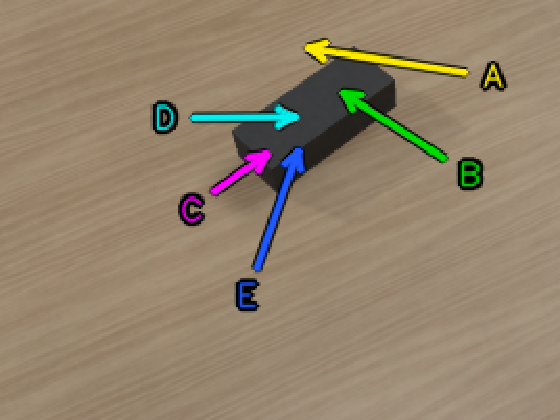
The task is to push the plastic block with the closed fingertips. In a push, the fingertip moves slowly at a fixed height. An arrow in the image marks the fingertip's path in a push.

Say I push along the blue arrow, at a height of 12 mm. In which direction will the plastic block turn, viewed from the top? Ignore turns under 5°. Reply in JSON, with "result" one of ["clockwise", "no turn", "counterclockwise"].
{"result": "clockwise"}
